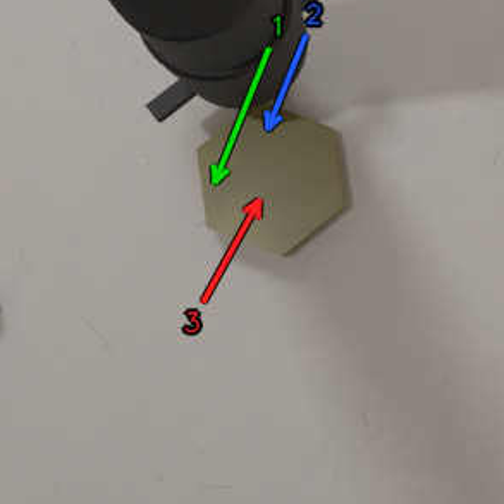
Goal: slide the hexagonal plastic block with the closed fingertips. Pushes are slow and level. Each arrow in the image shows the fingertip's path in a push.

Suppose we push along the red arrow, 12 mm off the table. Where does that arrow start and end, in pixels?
From (203, 300) to (258, 201)

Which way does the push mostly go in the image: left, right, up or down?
up

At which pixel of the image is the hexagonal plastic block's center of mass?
(272, 179)

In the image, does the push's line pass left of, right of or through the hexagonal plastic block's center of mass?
Through it

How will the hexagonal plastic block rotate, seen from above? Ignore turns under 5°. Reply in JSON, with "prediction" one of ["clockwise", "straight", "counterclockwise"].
{"prediction": "straight"}
